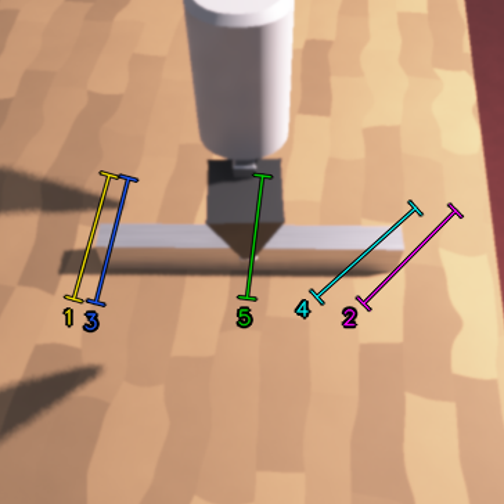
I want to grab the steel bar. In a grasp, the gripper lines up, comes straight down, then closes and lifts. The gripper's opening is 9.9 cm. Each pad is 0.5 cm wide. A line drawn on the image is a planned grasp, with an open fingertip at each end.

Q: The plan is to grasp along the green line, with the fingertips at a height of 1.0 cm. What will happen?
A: It's held firmly, and lifts cleanly.
